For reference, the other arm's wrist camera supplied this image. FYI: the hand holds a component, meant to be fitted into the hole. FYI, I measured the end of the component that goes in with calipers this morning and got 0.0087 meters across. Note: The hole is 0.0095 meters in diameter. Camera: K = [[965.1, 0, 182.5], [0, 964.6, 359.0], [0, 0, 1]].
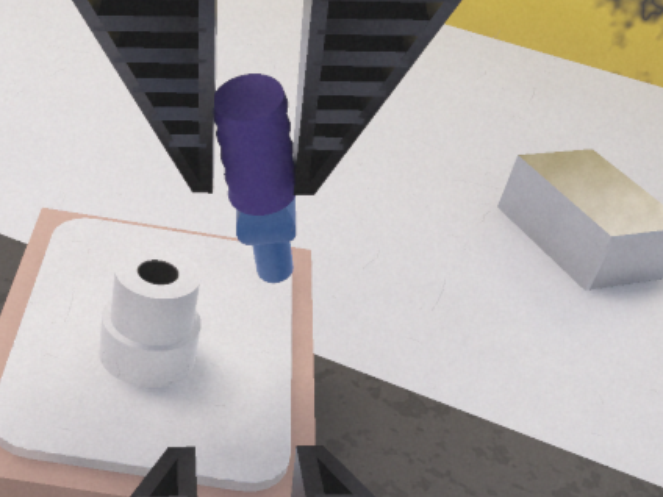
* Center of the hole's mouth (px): x=158, y=272
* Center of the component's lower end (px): x=275, y=269
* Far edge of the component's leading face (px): x=275, y=256
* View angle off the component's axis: 41°
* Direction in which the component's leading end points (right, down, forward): [0.18, 0.58, 0.80]
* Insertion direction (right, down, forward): [-0.13, 0.75, 0.65]
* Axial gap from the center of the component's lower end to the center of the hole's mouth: 3.9 mm
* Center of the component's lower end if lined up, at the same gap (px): x=159, y=258
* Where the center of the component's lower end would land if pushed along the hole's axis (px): x=272, y=283
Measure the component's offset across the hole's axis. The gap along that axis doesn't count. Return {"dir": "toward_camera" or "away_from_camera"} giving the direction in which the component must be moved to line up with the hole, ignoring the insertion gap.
{"dir": "toward_camera"}
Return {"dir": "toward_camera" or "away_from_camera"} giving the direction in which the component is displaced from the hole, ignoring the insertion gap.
{"dir": "away_from_camera"}
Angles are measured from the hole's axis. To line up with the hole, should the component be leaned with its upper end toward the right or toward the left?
Its upper end should be leaned toward the right.
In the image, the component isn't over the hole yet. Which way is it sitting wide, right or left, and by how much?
Right, 27.0 mm
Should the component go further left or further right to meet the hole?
left
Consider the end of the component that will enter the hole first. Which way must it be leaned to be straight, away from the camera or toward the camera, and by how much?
Toward the camera, 16°
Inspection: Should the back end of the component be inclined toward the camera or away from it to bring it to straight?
The back end should be inclined 16° away from the camera.
